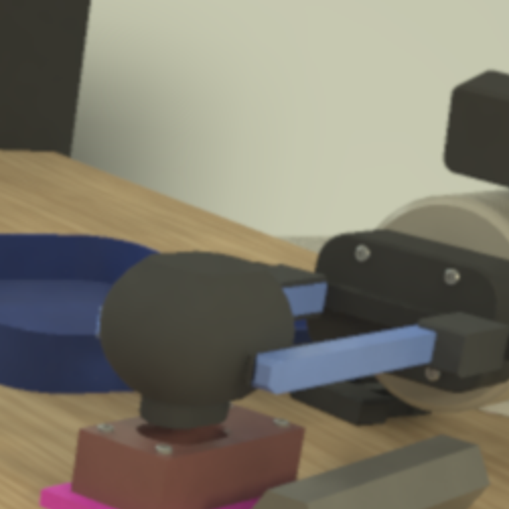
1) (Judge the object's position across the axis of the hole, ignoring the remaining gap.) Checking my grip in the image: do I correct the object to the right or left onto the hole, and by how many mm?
Right, 0.9 mm
